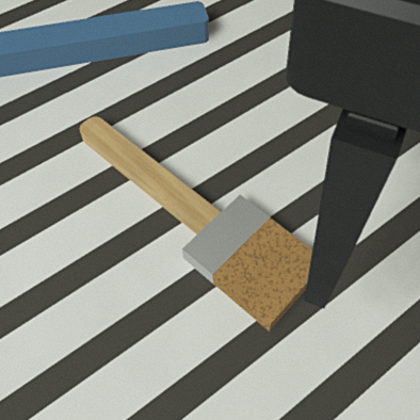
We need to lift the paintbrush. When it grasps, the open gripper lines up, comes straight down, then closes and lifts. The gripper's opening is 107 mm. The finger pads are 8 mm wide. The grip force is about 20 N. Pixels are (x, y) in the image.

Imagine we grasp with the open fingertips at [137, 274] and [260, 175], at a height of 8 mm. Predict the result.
It's held firmly, and lifts cleanly.
